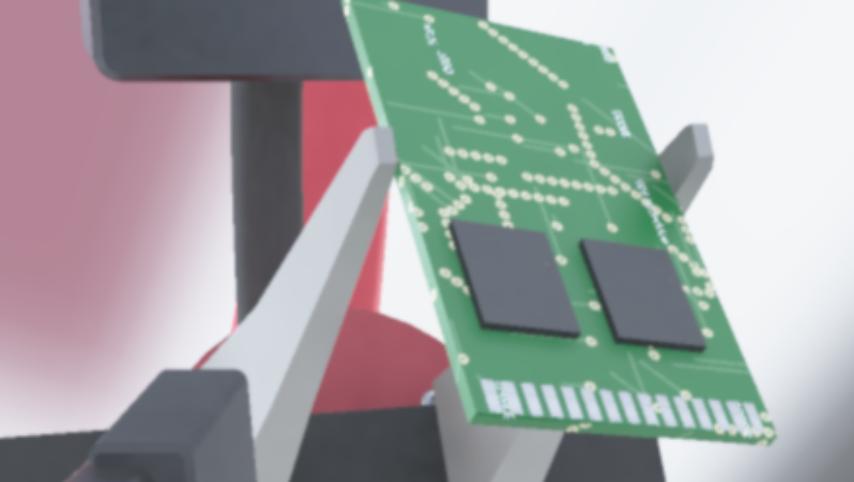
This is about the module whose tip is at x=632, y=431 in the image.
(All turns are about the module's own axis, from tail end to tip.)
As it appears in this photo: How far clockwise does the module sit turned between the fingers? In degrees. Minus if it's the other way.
13

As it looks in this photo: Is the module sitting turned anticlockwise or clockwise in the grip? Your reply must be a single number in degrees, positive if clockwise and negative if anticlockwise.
13

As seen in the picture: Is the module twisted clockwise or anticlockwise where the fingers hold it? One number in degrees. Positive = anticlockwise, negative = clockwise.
-13
